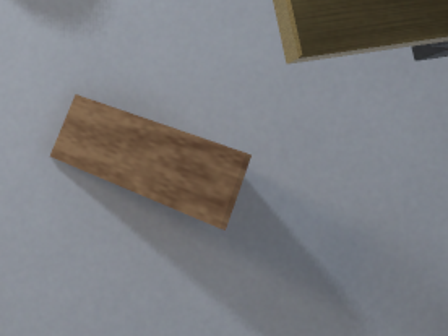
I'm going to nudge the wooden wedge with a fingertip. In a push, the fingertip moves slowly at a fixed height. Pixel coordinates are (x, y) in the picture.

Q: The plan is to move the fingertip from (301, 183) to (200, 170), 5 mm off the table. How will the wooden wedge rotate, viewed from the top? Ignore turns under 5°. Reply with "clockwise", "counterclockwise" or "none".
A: none
